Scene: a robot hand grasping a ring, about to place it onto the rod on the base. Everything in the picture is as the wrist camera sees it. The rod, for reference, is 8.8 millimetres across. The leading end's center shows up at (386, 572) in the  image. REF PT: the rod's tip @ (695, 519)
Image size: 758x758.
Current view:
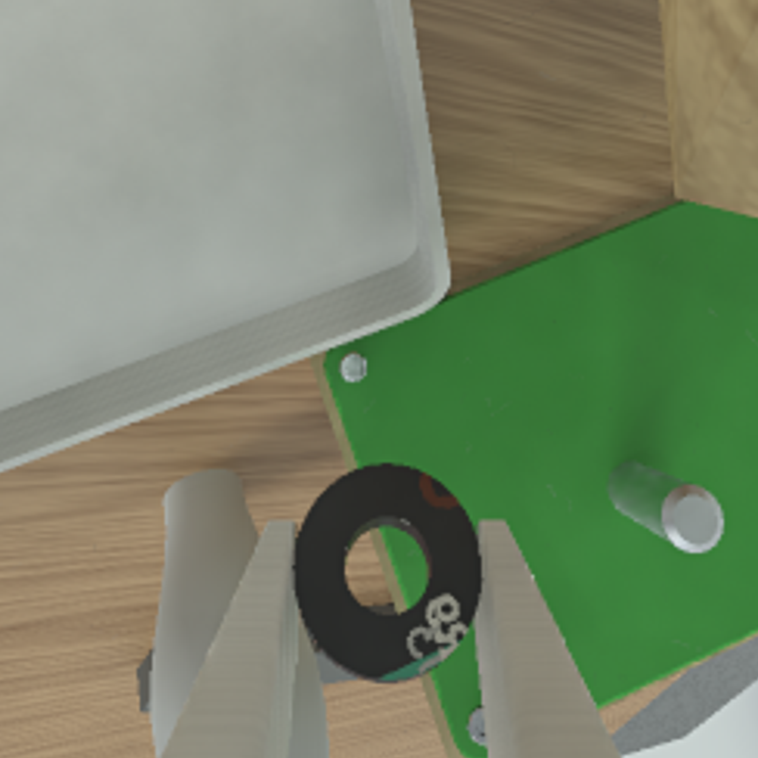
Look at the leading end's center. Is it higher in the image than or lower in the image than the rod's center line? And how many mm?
Lower, 4.3 mm
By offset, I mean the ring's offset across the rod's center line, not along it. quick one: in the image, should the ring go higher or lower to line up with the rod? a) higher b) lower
a
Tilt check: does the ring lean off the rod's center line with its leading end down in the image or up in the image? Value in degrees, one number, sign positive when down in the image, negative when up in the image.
20
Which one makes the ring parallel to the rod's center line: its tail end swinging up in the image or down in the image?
Down
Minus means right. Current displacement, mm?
44.3 mm
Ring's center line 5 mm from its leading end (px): (387, 565)
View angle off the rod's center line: 20°
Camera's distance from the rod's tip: 14.8 cm
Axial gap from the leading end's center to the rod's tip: 11.9 mm
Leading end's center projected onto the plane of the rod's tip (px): (385, 553)
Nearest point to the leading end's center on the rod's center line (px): (726, 535)
